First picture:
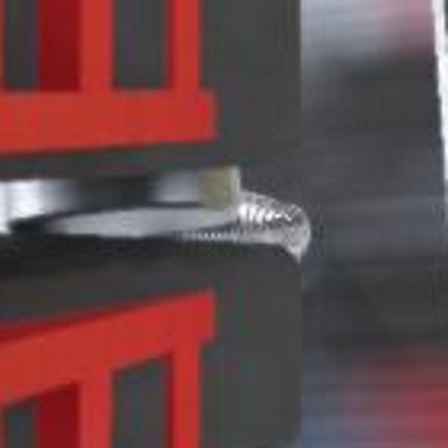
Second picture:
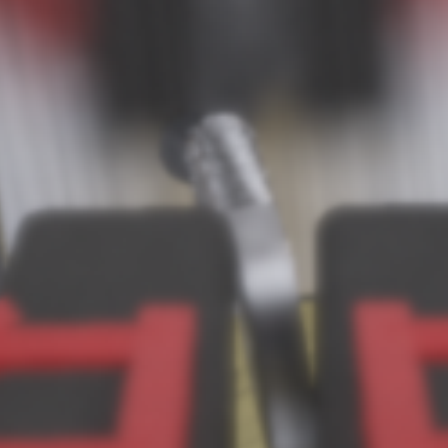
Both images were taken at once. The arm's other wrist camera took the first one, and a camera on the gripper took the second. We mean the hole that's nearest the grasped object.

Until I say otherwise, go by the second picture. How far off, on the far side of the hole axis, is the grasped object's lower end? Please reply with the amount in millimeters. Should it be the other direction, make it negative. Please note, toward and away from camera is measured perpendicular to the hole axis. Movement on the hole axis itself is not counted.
0

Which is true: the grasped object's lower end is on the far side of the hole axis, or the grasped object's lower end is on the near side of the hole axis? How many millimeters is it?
0 mm

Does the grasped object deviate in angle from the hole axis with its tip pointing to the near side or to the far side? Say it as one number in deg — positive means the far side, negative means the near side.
-1
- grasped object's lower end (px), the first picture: [280, 235]
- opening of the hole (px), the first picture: [289, 254]
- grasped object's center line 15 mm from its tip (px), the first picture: [151, 207]
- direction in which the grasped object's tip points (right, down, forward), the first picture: [0.51, 0.16, 0.84]
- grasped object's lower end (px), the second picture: [219, 145]
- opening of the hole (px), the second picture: [200, 149]
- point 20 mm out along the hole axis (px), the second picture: [206, 359]
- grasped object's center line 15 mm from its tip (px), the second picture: [261, 296]
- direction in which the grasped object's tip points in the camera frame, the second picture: [-0.19, -0.32, 0.93]
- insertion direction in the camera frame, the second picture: [-0.08, -0.30, 0.95]
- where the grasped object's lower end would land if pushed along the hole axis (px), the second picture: [219, 142]
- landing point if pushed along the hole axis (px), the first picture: [283, 235]

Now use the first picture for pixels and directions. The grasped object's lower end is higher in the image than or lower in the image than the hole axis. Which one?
higher

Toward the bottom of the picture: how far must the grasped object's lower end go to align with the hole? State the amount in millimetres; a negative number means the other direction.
1
